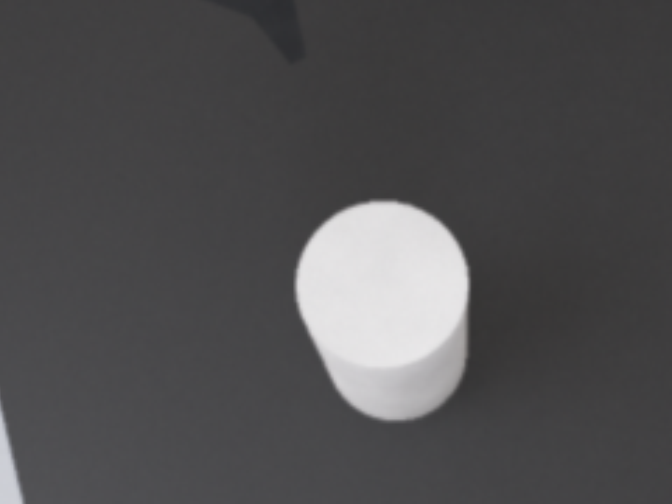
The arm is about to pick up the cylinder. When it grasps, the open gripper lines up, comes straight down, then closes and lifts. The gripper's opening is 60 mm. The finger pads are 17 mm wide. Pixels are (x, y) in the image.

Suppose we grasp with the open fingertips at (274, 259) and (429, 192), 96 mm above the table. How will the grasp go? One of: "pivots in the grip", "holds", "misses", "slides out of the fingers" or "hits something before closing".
slides out of the fingers
